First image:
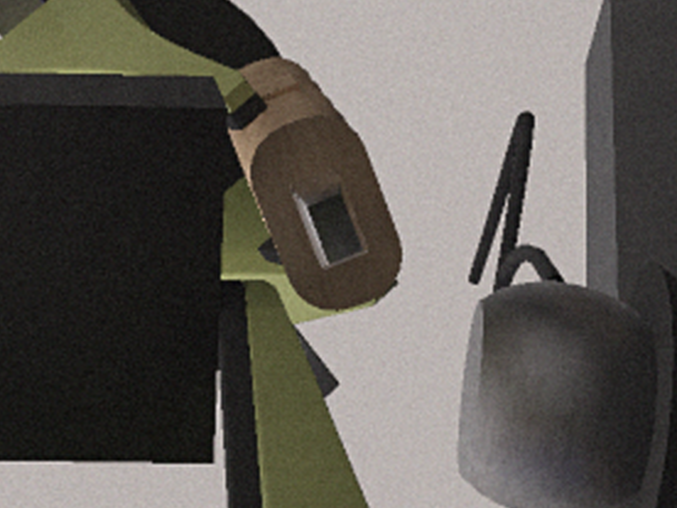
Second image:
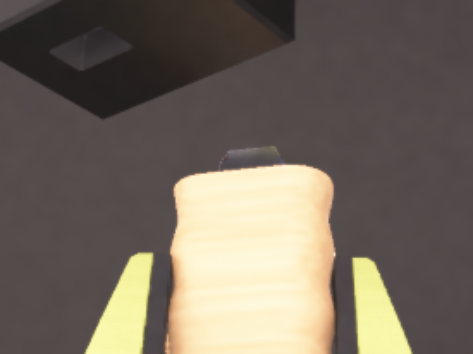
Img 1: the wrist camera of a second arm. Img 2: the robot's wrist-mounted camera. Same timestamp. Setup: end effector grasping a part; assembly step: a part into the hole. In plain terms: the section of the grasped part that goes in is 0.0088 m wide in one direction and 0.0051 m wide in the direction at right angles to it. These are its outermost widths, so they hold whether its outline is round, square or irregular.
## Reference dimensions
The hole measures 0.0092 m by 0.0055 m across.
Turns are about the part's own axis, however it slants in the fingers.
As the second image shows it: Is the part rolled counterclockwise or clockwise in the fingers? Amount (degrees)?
Counterclockwise, 15 degrees
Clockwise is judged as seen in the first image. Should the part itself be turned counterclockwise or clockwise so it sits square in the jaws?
Counterclockwise
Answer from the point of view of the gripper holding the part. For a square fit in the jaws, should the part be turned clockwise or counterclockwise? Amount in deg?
Clockwise, 15 degrees
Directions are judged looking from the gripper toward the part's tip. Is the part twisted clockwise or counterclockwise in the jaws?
Counterclockwise
